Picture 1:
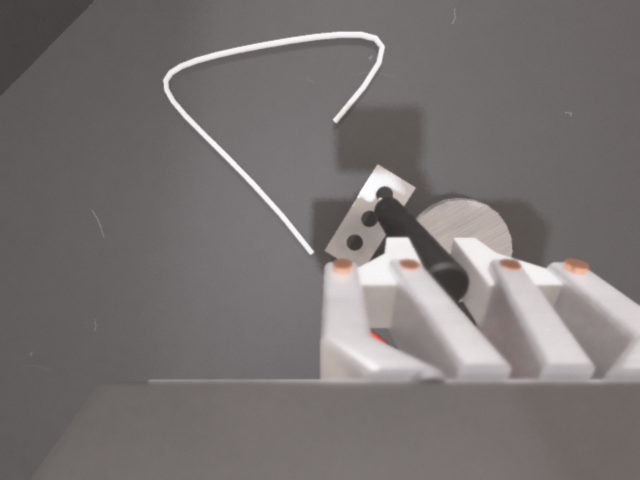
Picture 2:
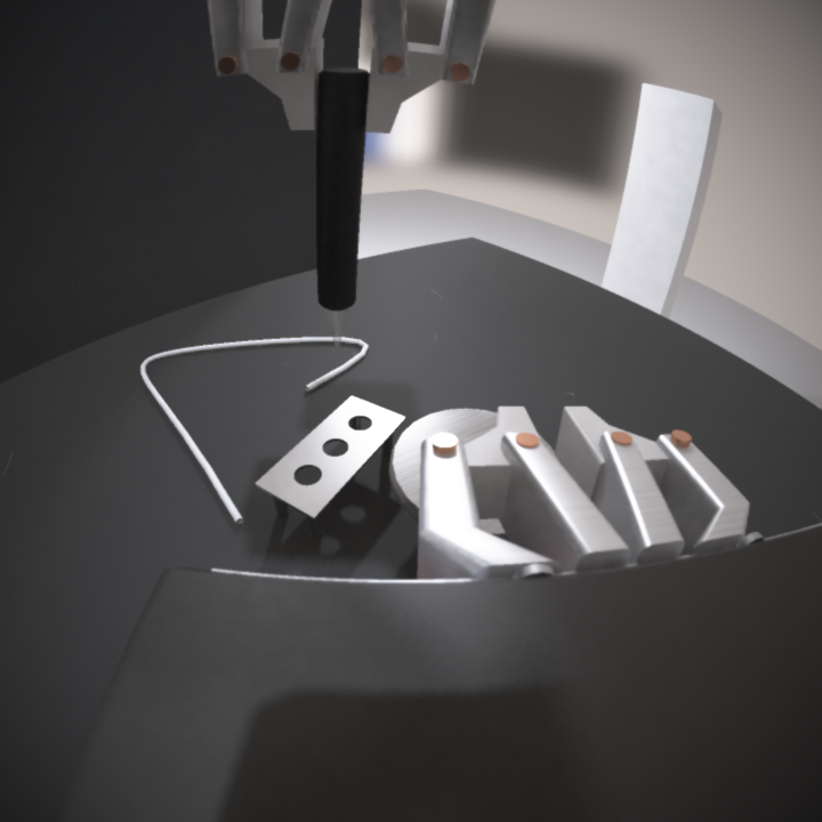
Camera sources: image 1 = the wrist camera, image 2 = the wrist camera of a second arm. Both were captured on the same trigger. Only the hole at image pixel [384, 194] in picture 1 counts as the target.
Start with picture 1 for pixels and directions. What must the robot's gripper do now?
Tilt the held dispenser's rear end 2.7° left and 13.9° toward the top of the picture, pivoting on its leading end. Shift the held dispenser 8 mm right and 4 mm toward the top of the picture. Then push it straight in.
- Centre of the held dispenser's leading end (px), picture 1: x=380, y=199
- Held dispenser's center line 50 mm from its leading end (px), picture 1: x=402, y=229
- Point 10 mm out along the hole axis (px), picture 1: x=387, y=194
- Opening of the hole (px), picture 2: x=360, y=422
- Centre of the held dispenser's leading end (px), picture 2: x=337, y=344
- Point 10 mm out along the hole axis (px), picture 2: x=360, y=404
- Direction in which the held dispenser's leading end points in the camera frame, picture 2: [-0.11, 0.61, 0.79]
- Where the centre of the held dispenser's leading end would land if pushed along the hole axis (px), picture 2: x=340, y=427
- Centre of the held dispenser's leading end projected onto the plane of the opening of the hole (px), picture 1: x=371, y=200

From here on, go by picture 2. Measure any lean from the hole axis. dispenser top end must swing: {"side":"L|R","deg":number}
{"side":"L","deg":1.6}

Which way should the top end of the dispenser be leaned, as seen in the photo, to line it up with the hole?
Left
